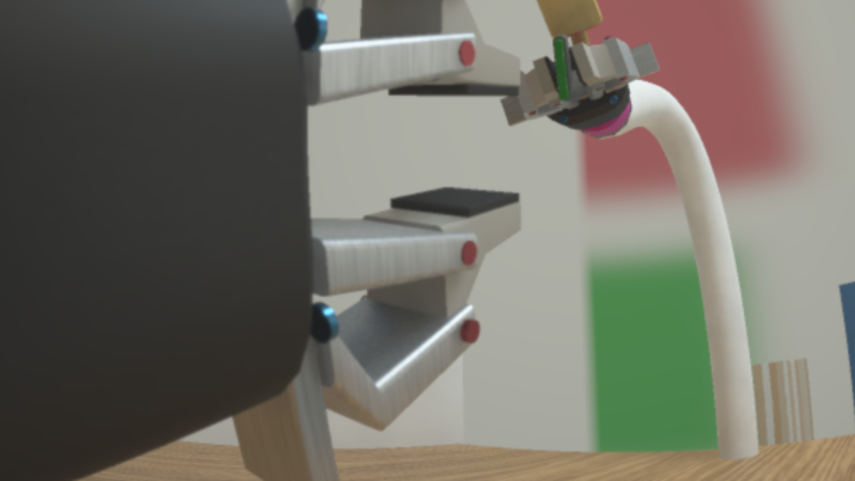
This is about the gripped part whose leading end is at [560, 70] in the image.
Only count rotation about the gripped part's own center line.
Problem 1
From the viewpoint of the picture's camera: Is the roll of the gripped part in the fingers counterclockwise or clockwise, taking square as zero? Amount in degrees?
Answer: clockwise, 15°

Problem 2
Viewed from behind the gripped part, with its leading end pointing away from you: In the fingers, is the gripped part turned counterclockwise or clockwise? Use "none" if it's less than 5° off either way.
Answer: counterclockwise

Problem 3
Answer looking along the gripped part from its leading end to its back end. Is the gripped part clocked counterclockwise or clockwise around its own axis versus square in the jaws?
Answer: clockwise
